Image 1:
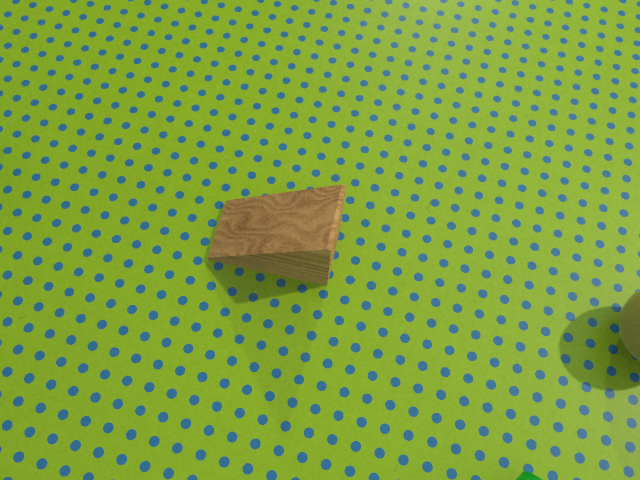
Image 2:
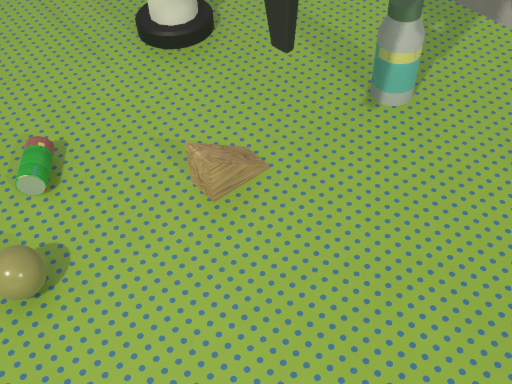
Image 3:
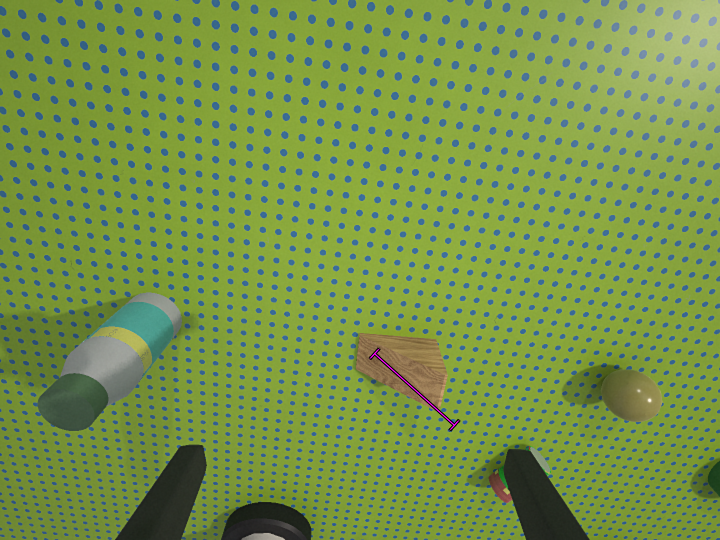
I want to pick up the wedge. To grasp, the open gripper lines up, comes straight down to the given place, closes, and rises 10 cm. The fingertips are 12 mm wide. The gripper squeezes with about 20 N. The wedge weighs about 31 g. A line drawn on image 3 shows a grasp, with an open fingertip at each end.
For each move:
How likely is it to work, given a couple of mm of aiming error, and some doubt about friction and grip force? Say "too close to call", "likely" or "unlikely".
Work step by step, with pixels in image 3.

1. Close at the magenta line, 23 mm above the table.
Open fingertips: [374, 353] and [454, 425]
Way in: clear.
The fingers overlap it by 19 mm from their tips.
They meet a corner or a slope.
That's too steep for friction to hold.
Answer: unlikely
